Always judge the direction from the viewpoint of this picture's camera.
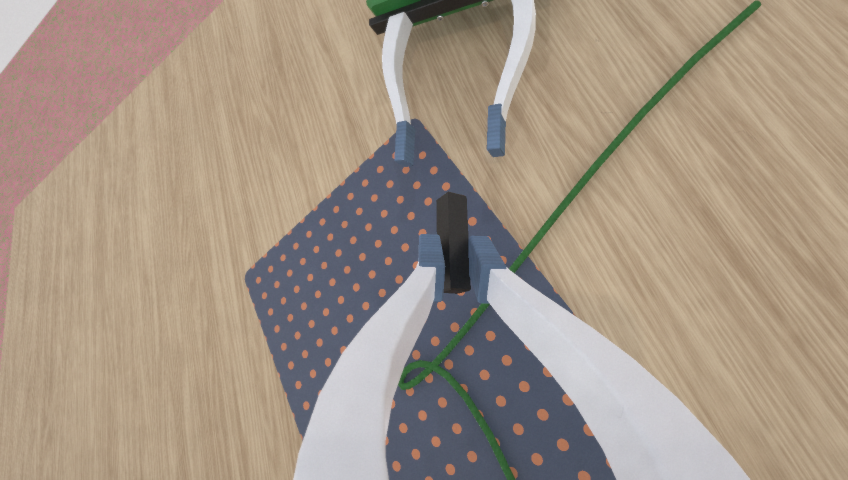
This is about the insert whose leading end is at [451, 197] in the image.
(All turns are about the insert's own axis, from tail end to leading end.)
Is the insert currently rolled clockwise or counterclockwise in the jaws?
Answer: clockwise
